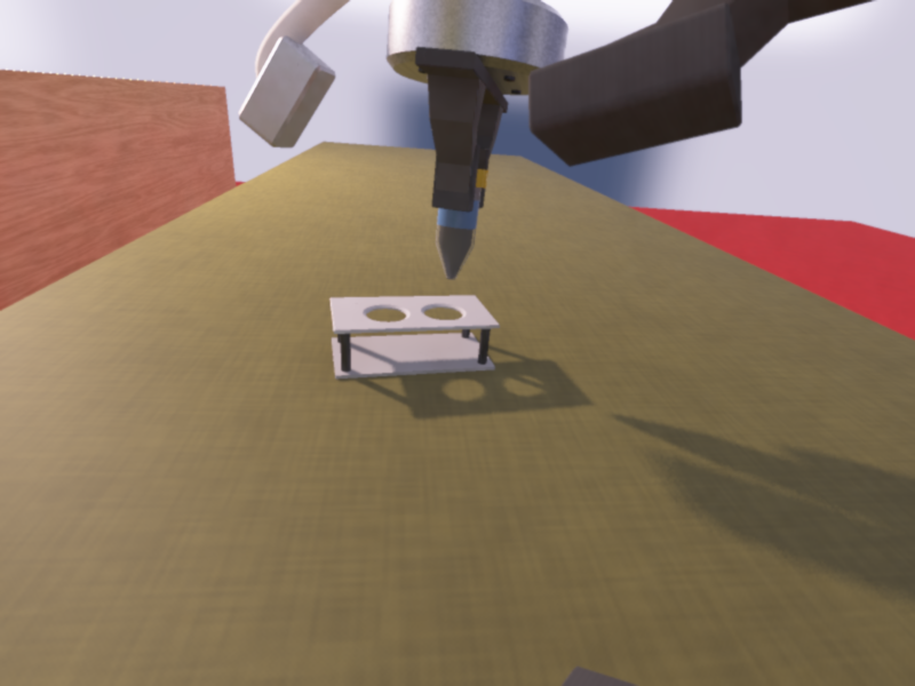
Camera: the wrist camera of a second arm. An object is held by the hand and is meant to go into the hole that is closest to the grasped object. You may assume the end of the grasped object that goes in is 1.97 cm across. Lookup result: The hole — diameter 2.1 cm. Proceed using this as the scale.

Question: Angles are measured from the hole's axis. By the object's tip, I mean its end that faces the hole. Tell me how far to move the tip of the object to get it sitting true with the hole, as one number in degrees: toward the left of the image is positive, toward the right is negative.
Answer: -2°
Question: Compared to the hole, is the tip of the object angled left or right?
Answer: Left.
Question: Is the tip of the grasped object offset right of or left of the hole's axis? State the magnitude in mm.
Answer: 2.7 mm right
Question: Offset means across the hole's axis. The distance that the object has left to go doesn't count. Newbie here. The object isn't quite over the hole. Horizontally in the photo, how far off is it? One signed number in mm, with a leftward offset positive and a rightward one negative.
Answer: -2.7 mm
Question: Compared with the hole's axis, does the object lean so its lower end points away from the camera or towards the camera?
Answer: towards
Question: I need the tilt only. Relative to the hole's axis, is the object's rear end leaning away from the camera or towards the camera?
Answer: away
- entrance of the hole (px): (443, 311)
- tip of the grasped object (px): (451, 278)
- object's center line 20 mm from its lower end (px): (455, 239)
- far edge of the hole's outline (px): (444, 304)
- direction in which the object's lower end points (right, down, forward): [-0.11, 0.94, 0.33]
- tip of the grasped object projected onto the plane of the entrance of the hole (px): (448, 312)
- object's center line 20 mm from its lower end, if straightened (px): (453, 240)
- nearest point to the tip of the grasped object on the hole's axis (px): (445, 278)
